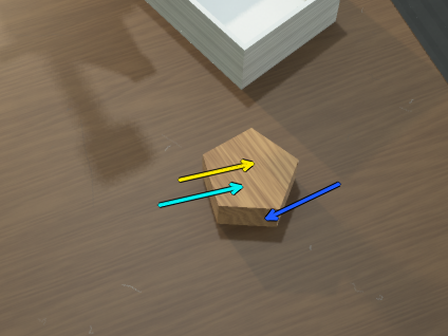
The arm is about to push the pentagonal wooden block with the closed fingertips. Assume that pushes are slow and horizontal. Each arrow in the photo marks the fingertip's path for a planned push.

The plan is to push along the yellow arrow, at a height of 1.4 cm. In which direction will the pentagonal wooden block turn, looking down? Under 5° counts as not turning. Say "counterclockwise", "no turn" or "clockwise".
clockwise

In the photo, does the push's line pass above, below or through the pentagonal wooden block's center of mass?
Above it

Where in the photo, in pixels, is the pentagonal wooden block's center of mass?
(249, 180)

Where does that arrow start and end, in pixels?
From (180, 179) to (251, 163)
